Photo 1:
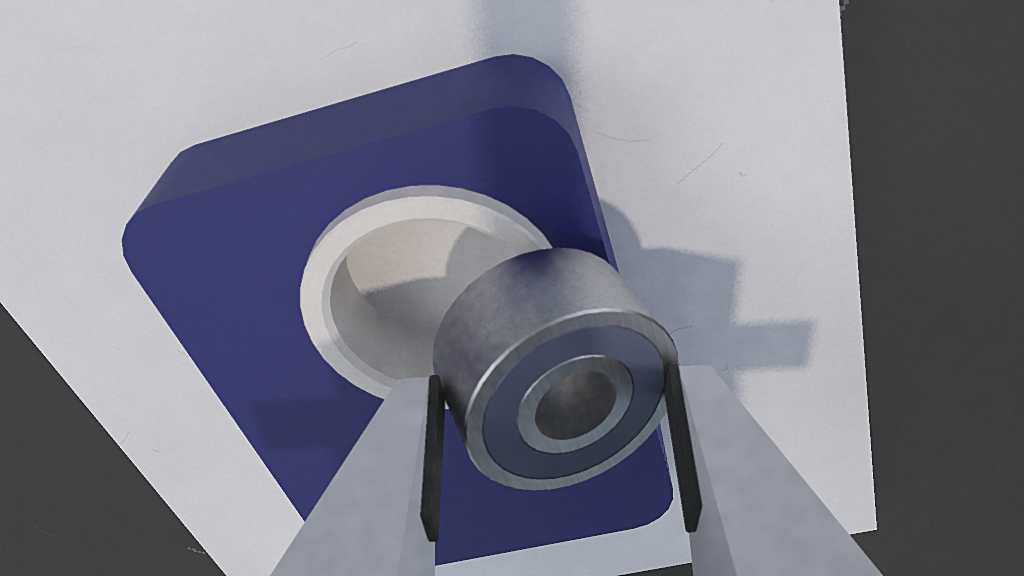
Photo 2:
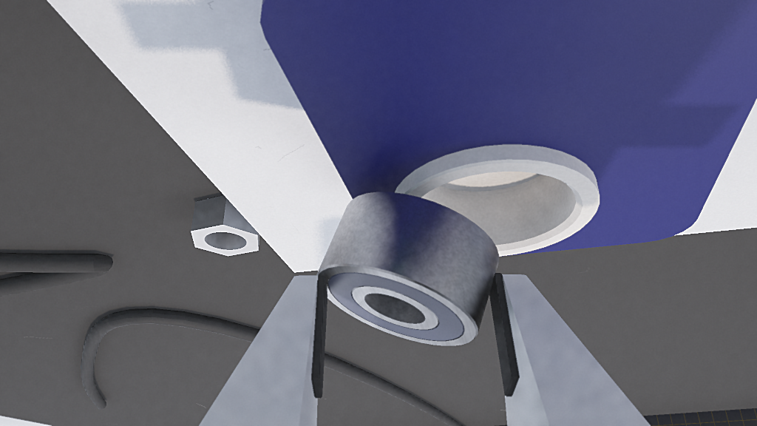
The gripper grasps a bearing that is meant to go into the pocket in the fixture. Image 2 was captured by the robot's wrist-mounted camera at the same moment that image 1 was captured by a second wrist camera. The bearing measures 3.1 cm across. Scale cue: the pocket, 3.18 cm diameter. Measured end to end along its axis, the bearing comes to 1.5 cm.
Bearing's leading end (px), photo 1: [534, 339]
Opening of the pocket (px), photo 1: [434, 314]
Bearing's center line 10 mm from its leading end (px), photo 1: [561, 382]
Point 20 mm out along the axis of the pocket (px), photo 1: [422, 407]
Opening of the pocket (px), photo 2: [493, 216]
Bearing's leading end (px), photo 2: [420, 239]
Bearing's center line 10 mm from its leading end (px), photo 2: [403, 284]
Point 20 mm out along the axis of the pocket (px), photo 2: [504, 313]
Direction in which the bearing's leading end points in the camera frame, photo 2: [0.34, -0.82, 0.45]
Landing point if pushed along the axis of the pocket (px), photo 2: [419, 213]
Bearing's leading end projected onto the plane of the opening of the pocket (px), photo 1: [534, 316]
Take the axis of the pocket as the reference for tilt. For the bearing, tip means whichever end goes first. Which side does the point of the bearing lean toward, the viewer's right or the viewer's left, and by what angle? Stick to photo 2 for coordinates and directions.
The viewer's right, 19.9°
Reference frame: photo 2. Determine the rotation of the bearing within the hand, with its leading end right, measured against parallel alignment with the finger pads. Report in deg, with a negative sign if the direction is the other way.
20.4
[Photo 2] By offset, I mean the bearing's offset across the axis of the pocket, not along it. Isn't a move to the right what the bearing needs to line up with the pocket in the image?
Yes
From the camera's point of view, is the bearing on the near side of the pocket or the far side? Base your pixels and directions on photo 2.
The near side.
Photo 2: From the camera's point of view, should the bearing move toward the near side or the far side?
Toward the far side.
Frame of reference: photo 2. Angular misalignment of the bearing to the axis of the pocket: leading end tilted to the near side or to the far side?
Far side
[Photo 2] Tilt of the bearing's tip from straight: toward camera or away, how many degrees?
Away, 3.7°
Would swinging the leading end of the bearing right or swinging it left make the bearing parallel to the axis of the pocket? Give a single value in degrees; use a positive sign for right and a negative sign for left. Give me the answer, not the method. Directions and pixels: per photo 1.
20.2
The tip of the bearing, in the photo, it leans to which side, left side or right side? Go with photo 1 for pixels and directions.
left
